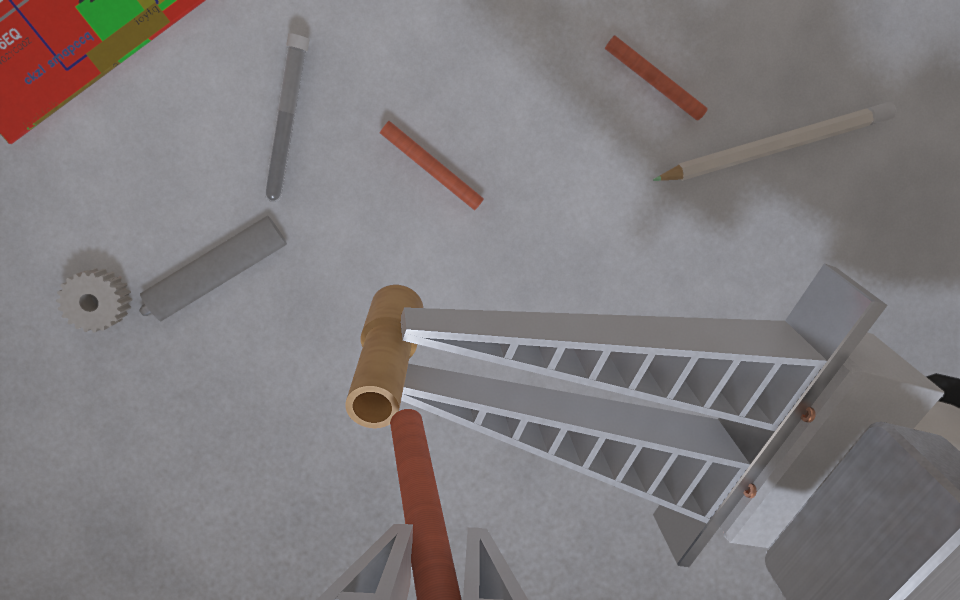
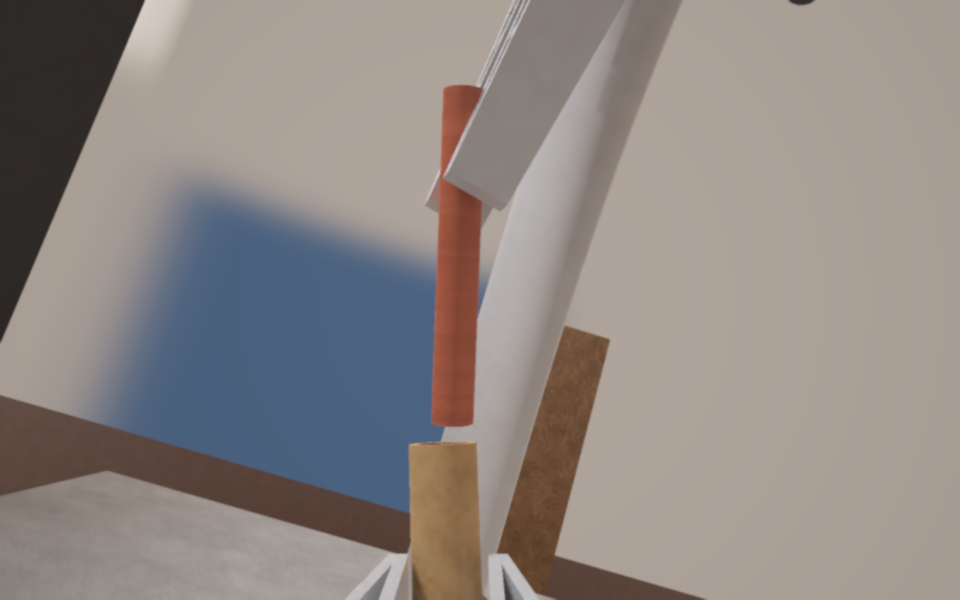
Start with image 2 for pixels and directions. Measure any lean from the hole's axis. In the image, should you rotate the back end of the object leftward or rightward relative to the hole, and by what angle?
Leftward, 3.7°

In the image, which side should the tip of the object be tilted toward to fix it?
Right

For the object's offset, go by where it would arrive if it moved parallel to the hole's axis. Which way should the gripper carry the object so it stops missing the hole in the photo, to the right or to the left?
It should carry it to the left.

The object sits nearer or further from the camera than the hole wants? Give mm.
Nearer, 8.6 mm.

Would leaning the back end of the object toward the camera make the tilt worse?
Yes
